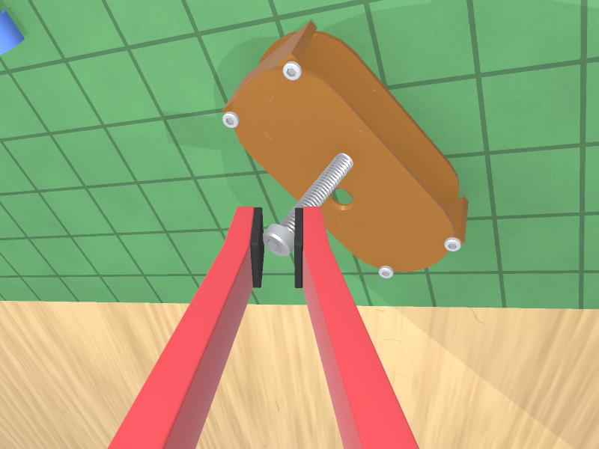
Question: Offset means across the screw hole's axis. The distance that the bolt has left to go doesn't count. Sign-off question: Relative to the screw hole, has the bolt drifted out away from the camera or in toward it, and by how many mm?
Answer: In toward the camera, 17.5 mm

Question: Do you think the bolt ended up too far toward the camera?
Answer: Yes

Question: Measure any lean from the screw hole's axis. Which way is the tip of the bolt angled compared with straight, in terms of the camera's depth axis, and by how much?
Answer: Toward the camera, 12°

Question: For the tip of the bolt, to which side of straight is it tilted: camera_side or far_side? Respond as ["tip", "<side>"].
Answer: ["tip", "camera_side"]

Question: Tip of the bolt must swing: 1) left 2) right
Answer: 1

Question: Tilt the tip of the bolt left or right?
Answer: Left

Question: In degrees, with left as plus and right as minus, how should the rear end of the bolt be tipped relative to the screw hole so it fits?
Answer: -16°
